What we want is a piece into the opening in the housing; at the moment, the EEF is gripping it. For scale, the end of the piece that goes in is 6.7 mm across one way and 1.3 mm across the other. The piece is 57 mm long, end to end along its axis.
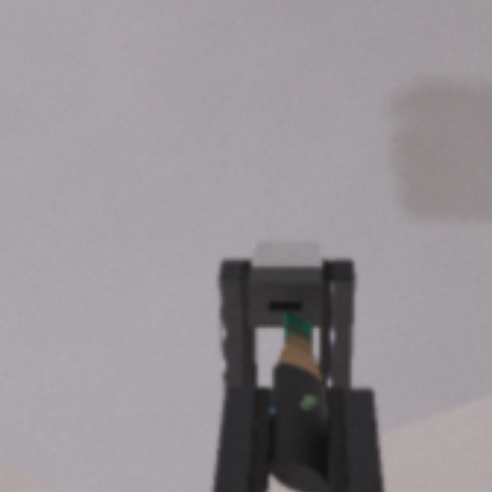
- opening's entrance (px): (285, 306)
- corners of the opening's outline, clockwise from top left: (268, 301), (303, 301), (303, 311), (268, 310)
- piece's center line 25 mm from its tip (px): (298, 378)
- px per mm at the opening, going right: 4.6
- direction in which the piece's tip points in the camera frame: [0.00, -0.48, 0.88]
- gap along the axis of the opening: 3.6 mm
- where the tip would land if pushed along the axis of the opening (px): (298, 313)
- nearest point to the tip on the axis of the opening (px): (285, 312)
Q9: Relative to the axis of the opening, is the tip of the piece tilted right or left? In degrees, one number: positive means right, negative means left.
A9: 0
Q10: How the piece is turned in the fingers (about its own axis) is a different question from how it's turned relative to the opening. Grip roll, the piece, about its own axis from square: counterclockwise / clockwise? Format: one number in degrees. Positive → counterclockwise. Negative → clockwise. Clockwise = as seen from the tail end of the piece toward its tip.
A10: -31
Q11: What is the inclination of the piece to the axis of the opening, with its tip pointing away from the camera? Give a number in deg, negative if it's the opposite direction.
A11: -6
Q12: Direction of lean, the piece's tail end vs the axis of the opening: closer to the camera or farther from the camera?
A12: farther
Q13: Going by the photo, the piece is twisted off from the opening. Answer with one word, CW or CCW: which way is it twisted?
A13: CW
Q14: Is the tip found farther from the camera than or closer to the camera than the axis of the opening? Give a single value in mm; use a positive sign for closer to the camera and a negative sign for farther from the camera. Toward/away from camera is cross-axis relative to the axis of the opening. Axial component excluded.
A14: -1.6
